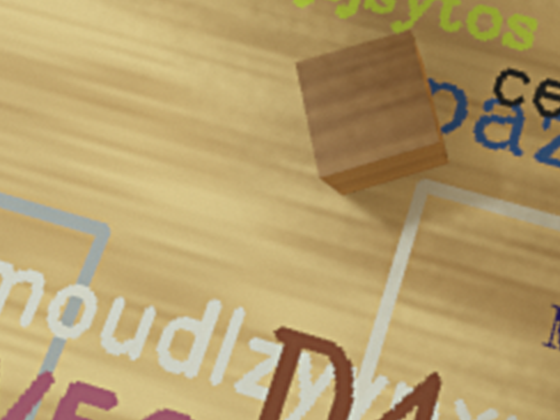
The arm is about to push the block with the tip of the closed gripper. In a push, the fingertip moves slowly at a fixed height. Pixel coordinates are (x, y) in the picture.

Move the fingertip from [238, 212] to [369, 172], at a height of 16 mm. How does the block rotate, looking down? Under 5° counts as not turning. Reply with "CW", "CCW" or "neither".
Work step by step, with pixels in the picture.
In the picture, it goes mostly right.
The center of mass is at [375, 114].
The push's line passes below the center of mass.
Pushing right, below the center of mass, turns it counterclockwise.
Answer: CCW
